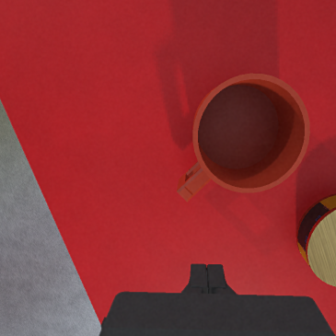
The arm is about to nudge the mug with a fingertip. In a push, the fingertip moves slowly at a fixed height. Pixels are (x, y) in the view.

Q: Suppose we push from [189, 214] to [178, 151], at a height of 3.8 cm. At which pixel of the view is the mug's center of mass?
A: [236, 136]

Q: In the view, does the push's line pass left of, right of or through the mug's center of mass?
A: Left of it

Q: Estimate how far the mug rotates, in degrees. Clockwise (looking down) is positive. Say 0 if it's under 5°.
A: 31
